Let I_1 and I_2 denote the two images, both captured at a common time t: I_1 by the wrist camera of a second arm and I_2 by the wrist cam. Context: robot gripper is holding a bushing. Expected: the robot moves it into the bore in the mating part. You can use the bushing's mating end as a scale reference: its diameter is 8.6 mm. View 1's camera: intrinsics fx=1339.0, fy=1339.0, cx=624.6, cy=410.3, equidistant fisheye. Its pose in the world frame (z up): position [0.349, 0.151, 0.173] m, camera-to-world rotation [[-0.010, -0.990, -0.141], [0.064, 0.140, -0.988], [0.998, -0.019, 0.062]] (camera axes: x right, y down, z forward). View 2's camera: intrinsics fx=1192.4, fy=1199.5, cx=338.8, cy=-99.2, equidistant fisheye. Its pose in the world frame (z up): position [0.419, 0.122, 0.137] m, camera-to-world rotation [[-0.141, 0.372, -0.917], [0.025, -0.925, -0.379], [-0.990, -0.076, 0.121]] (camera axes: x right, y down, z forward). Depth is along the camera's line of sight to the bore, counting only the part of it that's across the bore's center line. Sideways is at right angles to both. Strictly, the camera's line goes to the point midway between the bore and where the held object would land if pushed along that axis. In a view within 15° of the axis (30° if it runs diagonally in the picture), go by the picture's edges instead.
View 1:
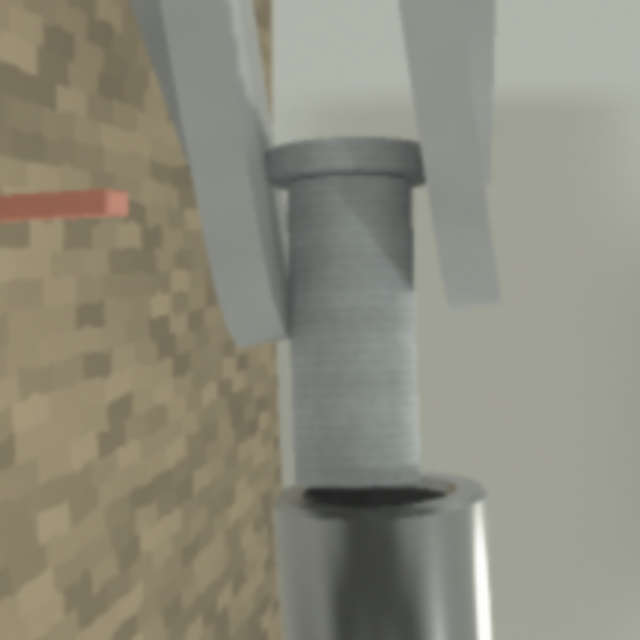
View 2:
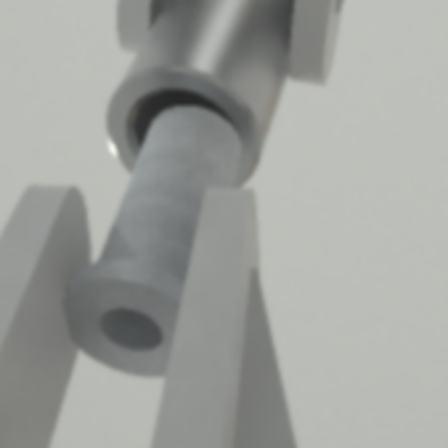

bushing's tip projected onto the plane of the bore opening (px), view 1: (358, 491)
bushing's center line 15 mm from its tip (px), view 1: (351, 260)
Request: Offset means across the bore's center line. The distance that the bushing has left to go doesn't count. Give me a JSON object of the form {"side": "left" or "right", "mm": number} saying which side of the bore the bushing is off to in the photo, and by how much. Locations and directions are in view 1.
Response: {"side": "left", "mm": 1}
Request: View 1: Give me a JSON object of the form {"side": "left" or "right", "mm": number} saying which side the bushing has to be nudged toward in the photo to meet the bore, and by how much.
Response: {"side": "right", "mm": 1}
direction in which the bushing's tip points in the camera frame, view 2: [0.13, -0.48, 0.87]
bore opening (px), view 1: (379, 490)
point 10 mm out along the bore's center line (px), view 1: (372, 343)
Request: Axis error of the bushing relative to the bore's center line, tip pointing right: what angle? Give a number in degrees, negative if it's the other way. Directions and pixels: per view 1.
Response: -0.6
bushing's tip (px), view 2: (195, 143)
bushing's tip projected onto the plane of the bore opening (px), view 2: (196, 139)
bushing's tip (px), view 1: (357, 481)
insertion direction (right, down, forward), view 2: [0.13, -0.37, 0.92]
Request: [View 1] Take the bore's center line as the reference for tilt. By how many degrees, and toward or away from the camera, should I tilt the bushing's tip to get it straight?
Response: 6.9 degrees, away from the camera.
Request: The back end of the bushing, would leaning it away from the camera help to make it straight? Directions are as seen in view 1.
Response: No
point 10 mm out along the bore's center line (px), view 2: (152, 202)
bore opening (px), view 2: (181, 138)
